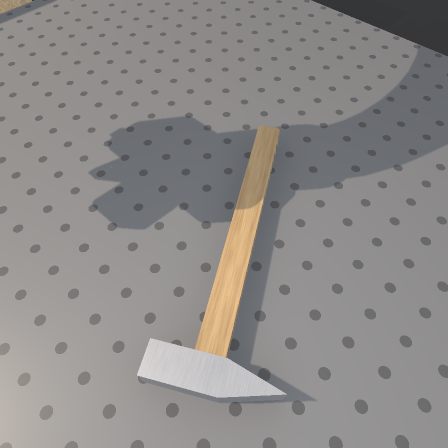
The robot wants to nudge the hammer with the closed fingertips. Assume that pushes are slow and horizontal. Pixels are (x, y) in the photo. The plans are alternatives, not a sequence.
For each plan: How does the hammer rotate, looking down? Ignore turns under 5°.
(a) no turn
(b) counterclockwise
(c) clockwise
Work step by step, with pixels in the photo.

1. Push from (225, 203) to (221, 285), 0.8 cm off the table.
Center of mass: (208, 348)
Looking along the push, its line passes 0.7 cm left of the center of mass.
Pushing on the left turns it clockwise.
Answer: c

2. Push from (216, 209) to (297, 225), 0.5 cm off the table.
Center of mass: (208, 348)
Looking along the push, its line passes 11.1 cm left of the center of mass.
Pushing on the left turns it clockwise.
Answer: c

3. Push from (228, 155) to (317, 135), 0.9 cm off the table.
Center of mass: (208, 348)
Looking along the push, its line passes 16.1 cm left of the center of mass.
Pushing on the left turns it clockwise.
Answer: c
